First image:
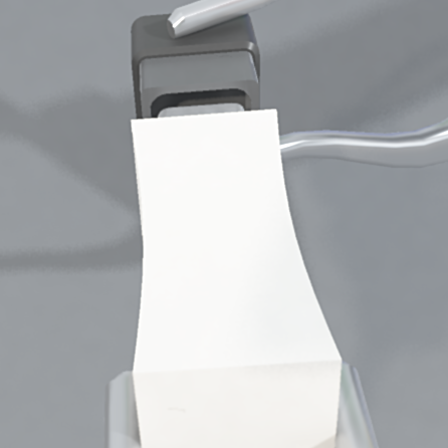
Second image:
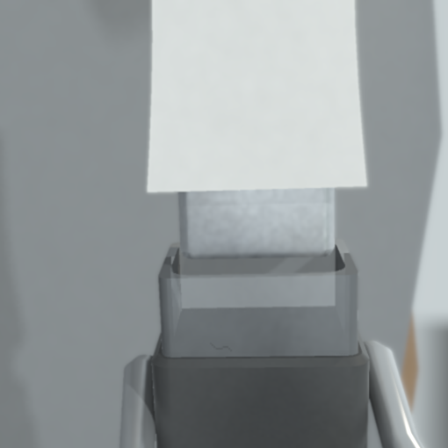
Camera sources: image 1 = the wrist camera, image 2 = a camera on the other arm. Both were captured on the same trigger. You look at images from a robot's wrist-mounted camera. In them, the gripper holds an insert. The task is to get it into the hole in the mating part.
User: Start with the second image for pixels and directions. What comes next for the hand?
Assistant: It's lined up and straight, so push it straight in.
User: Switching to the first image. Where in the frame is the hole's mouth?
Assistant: [202, 149]
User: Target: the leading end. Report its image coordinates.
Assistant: [202, 154]
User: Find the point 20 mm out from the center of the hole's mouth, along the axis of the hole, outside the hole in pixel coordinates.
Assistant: [210, 214]
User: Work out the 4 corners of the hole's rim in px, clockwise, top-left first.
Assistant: [148, 94], [251, 86], [251, 199], [157, 206]
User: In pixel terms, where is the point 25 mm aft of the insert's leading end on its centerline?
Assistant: [212, 238]
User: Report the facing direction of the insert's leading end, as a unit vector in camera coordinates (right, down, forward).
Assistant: [-0.01, -0.62, 0.79]
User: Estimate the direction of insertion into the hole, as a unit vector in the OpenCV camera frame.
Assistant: [-0.02, -0.62, 0.78]
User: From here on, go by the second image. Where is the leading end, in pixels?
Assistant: [256, 245]
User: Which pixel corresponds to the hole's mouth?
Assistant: [256, 256]
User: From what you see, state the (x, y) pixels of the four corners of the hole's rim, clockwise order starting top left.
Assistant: [179, 244], [334, 240], [348, 272], [167, 275]
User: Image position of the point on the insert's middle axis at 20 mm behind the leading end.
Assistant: [253, 102]
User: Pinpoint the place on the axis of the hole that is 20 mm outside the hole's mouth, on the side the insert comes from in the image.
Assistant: [253, 114]
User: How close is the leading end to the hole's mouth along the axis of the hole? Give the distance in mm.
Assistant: 2 mm
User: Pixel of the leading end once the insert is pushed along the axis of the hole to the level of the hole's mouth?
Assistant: [256, 256]
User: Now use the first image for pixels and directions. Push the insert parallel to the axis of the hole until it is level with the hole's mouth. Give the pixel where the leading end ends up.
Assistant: [202, 149]
